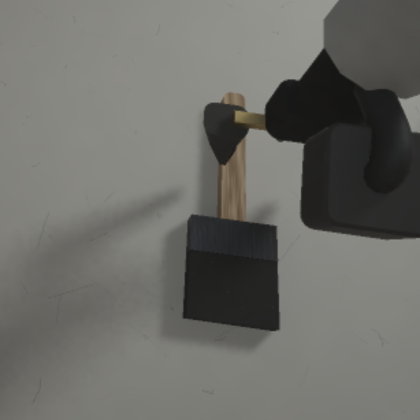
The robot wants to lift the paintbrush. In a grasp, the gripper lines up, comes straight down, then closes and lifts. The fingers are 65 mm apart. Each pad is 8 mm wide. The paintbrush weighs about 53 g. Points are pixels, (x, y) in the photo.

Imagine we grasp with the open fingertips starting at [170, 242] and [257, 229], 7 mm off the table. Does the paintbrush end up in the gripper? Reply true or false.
false
